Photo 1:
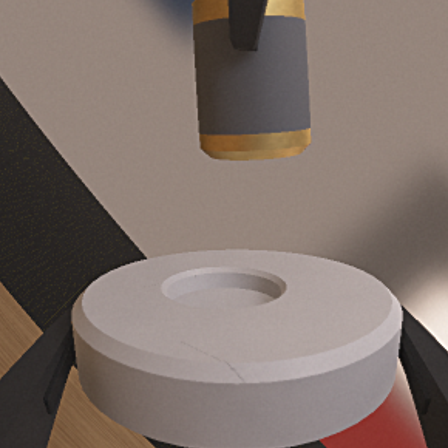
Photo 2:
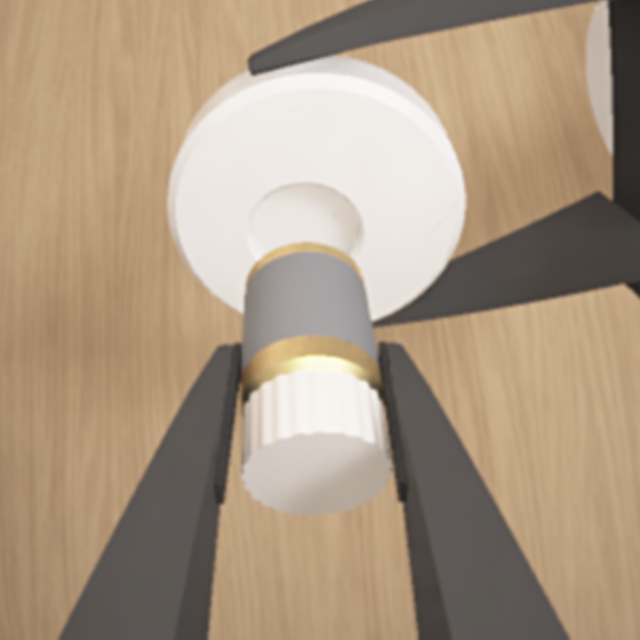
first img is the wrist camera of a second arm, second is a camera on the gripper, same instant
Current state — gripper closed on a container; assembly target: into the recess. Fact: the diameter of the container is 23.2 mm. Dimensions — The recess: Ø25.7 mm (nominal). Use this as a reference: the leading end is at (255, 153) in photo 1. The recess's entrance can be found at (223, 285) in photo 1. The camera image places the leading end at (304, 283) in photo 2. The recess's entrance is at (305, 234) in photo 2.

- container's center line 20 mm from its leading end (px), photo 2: (309, 355)
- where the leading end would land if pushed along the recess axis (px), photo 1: (255, 287)
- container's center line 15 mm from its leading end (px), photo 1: (252, 82)
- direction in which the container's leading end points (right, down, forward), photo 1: [0.05, 0.99, 0.15]
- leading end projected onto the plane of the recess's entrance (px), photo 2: (304, 208)
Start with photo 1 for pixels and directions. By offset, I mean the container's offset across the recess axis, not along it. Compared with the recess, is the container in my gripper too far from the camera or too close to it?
It's too close to the camera.
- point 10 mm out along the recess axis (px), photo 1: (223, 242)
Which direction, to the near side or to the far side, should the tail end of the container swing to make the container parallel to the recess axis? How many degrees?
2° to the far side
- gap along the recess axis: 29.4 mm
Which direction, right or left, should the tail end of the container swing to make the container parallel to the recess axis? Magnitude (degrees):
3° right
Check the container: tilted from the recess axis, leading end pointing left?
no
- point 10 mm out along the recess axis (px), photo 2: (305, 258)
